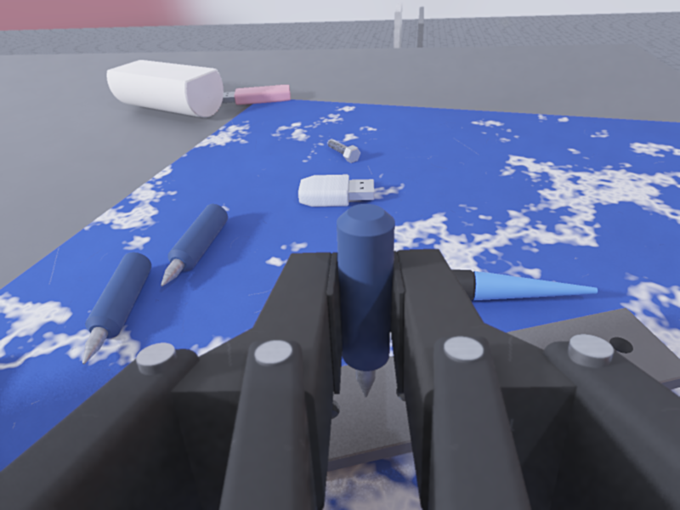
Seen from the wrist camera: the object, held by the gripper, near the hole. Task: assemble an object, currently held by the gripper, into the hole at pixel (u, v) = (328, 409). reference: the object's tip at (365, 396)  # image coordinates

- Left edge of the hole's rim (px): (317, 410)
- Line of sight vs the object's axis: 39 degrees
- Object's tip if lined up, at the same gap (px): (327, 395)
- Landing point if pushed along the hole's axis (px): (366, 410)
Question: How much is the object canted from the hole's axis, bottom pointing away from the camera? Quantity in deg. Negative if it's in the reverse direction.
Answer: -5
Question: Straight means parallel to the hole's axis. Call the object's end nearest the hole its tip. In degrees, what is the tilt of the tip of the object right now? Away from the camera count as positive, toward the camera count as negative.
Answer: -5°
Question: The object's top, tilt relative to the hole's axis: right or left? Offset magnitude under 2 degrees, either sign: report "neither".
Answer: neither
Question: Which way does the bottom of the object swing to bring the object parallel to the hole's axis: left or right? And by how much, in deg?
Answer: 1 degree right
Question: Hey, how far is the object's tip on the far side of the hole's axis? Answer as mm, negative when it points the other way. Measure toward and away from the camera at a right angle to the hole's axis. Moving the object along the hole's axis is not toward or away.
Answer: -1.0
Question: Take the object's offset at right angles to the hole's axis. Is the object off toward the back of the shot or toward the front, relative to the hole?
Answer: Toward the front
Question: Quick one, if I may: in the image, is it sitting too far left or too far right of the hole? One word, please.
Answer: right
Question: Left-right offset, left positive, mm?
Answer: -9.5 mm
